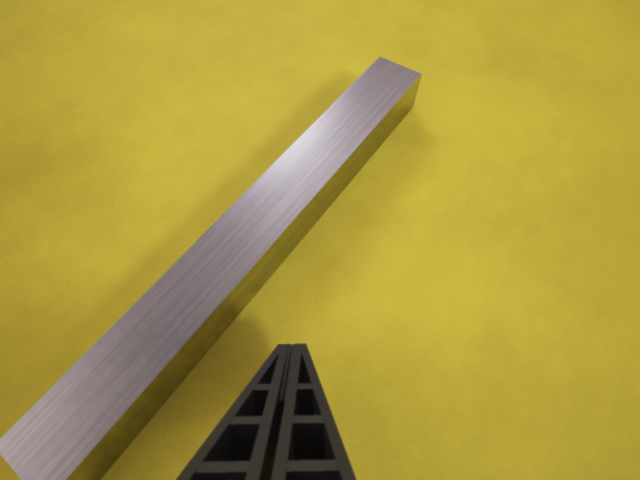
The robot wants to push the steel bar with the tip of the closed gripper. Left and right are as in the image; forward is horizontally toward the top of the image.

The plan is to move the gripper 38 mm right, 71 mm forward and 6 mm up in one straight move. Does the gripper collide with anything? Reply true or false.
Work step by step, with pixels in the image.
Path of the gripper's tip: (293, 372) to (407, 158)
Height above the table: 13 mm to 18 mm
Nothing is in the way.
Answer: false

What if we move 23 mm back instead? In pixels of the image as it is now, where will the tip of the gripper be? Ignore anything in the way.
(290, 472)

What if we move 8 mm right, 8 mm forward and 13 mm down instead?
(322, 352)

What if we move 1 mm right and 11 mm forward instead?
(299, 331)
